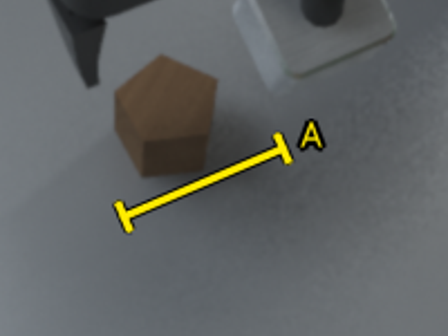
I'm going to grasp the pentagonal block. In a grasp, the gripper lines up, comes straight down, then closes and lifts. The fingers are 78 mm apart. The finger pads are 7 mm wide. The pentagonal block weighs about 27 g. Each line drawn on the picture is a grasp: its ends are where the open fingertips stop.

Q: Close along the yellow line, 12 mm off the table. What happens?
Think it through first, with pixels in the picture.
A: Open fingertips: [123, 216] and [282, 148]
Way in: clear.
Between the pads: nothing. They close 7 mm to the side of it.
Answer: The fingers miss it, and close on air.
